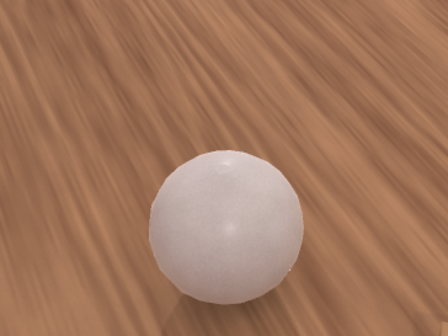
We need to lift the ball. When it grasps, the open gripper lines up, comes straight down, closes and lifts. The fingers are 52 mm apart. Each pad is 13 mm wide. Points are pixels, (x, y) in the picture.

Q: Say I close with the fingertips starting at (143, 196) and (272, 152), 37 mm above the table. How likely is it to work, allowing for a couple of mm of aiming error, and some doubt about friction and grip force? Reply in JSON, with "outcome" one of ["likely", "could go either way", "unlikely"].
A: {"outcome": "unlikely"}
